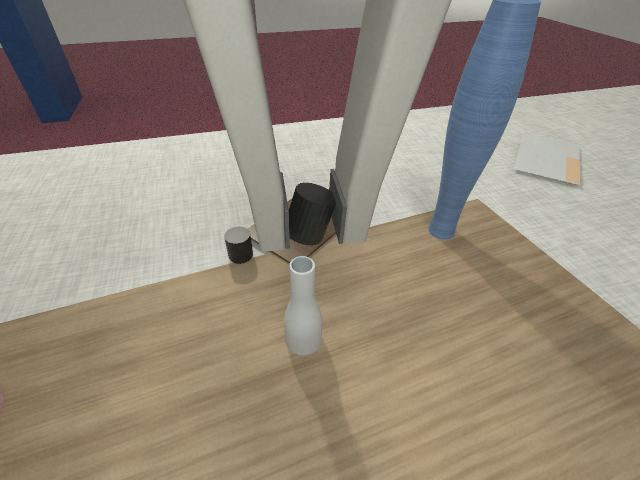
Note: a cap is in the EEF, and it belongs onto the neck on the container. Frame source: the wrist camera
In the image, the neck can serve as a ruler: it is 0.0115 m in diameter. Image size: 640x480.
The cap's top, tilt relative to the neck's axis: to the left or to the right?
right
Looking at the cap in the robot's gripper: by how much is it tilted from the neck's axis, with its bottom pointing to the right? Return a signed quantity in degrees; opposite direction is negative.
-17.0
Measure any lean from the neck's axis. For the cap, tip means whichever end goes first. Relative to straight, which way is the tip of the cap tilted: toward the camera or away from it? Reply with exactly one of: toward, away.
toward
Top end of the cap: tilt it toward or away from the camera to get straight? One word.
toward
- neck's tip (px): (302, 264)
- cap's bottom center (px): (303, 232)
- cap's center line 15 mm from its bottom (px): (313, 202)
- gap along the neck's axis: 18.6 mm
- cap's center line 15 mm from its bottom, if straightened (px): (302, 203)
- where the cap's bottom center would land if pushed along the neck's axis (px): (303, 264)
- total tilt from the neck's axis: 19.0°
